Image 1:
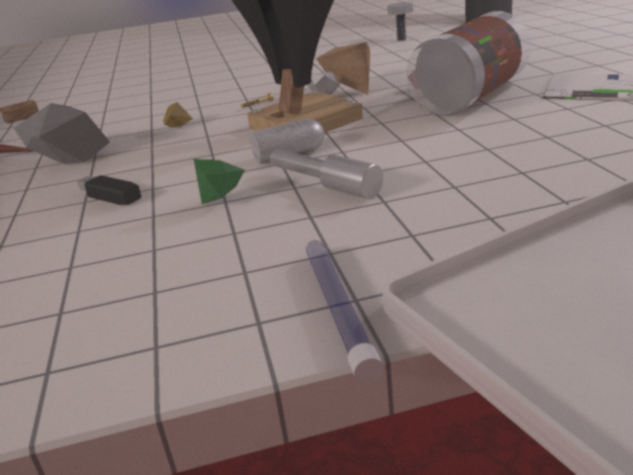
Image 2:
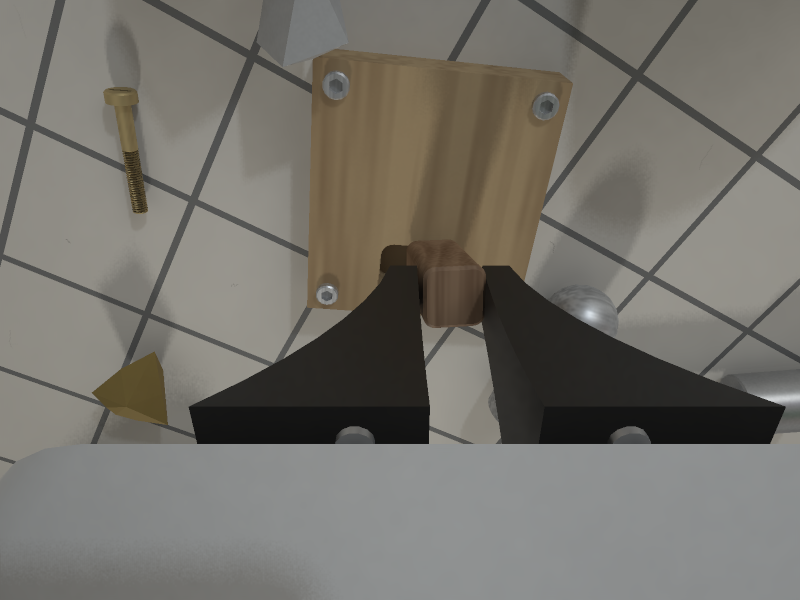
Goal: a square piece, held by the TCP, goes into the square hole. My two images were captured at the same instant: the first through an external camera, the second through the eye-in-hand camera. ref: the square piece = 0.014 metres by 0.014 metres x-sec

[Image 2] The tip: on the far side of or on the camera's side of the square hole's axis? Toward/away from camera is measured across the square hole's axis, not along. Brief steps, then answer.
Image 2: tip at (432, 265), square hole at (407, 271)
Image 1: tip at (289, 111), square hole at (281, 114)
Let g be the gap along the axis, d the offset away from image 2's camera, and s the offset to the right in image 2
s ≈ 6.9 mm
In image 2 it looks -1.0 mm out along the axis: 0.49 g + 0.87 d - 0.04 s = -1.0
In image 1 it looks 1.1 mm out along the axis: 0.96 g - 0.21 d - 0.21 s = 1.1
Solving: g = 2.2 mm, d = -2.1 mm
Answer: Camera's side

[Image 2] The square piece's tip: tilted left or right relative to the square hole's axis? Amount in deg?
7 degrees left

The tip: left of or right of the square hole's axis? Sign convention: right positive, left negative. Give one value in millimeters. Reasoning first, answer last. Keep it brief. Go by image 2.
Tip at (432, 265), square hole at (407, 271)
Gap along the axis ≈ 2.2 mm
Pushed straight in, it lands at (431, 261)
Its miss has a component of 25.2 px right
Scale that way ≈ 3.68 px/mm
Offset = 25.2 / 3.68 = 6.8 mm
Answer: +6.8

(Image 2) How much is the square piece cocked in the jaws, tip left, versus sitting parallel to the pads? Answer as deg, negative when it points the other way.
+7

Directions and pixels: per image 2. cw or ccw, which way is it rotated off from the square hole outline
ccw

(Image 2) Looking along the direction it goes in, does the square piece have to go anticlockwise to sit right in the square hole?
No

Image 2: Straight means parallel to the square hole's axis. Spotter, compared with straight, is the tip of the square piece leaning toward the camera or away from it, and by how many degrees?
Away from the camera, 14°
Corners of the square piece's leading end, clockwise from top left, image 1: (277, 109), (290, 109), (301, 113), (288, 113)
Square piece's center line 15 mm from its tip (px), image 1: (291, 91)
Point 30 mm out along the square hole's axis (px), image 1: (275, 74)
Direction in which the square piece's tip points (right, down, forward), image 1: [-0.14, 0.92, 0.36]
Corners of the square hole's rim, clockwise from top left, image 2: (382, 244), (438, 248), (431, 296), (377, 292)
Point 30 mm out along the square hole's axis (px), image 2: (412, 335)
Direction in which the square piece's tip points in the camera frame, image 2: [-0.11, -0.29, 0.95]
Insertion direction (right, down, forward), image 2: [-0.03, -0.53, 0.85]
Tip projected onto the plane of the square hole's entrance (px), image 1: (289, 114)

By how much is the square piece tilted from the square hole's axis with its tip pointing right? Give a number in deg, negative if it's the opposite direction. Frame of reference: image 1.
-15
